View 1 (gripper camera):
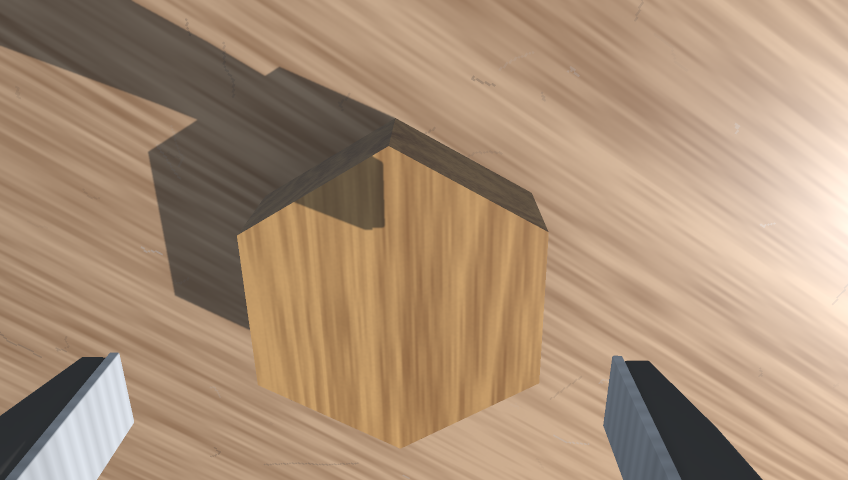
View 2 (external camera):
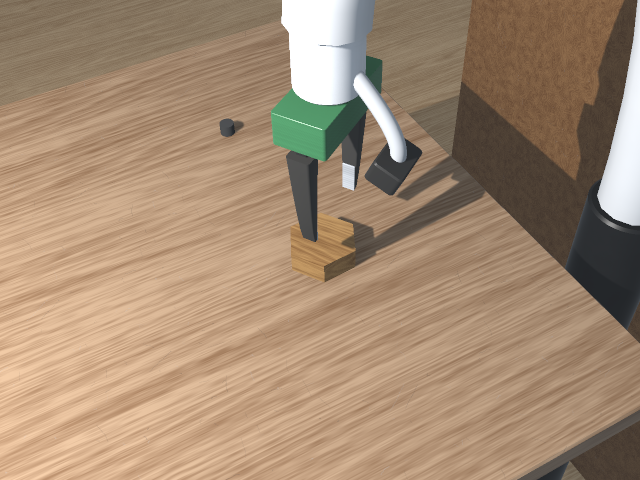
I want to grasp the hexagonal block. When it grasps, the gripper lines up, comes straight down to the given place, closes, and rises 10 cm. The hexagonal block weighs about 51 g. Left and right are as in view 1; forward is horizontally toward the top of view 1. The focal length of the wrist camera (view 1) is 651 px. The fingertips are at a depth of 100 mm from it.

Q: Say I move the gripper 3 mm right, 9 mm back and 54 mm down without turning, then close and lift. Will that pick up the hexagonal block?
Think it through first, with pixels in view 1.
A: Open fingertips: (245, 281) and (560, 283)
Their height above the table: 10 mm
Way in: clear.
The fingers overlap it by 15 mm from their tips.
Width at the pads: 62 mm
Once gripped, the pads press on it head-on.
Weight: about 51 g
Center of mass: (398, 286), 0 mm horizontally from the middle of where it's gripped
The pads can hold that.
Answer: Yes

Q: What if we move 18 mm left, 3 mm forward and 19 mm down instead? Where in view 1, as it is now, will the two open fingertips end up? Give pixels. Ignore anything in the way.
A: (68, 308) and (479, 310)

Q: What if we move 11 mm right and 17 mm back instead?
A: (212, 474) and (662, 478)
